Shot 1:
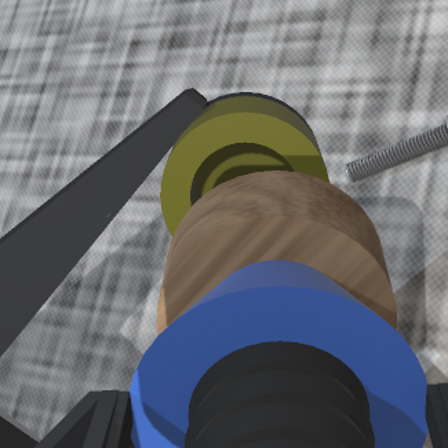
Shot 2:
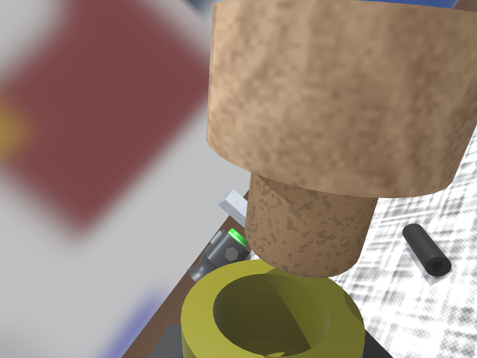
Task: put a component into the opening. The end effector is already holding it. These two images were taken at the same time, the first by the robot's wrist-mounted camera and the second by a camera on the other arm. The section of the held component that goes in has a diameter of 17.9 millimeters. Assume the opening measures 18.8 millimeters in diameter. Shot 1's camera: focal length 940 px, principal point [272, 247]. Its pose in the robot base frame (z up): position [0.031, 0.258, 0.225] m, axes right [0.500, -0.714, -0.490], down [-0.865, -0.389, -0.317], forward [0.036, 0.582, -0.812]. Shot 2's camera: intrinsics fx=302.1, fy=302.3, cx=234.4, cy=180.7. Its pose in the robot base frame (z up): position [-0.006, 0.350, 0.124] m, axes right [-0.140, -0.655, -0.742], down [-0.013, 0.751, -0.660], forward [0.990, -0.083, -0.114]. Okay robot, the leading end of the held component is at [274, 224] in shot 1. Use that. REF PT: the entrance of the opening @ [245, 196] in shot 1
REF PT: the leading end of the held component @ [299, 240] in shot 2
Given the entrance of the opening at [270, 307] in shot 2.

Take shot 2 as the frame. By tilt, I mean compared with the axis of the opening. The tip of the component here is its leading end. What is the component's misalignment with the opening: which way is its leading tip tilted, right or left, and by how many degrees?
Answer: Left, 6 degrees
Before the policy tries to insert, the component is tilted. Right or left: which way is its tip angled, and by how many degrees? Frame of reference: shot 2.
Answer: Left, 6 degrees
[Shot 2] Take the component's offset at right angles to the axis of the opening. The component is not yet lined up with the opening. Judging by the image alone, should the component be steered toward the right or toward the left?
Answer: Toward the left
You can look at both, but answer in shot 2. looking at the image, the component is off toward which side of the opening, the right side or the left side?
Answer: the right side
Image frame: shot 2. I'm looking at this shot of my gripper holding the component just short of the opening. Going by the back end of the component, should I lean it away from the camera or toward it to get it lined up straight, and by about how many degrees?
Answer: Away from the camera, 6°
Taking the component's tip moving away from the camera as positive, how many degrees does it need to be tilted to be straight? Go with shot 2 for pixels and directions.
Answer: -6°
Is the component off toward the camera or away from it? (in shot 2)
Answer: away
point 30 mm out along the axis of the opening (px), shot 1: [244, 251]
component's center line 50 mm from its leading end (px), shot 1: [279, 414]
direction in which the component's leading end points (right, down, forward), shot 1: [-0.01, -0.45, 0.89]
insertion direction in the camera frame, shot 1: [-0.02, -0.31, 0.95]
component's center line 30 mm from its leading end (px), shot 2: [344, 29]
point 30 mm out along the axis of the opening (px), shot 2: [278, 123]
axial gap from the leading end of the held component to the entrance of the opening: 11 mm
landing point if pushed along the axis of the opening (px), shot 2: [295, 299]
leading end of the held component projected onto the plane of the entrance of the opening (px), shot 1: [273, 205]
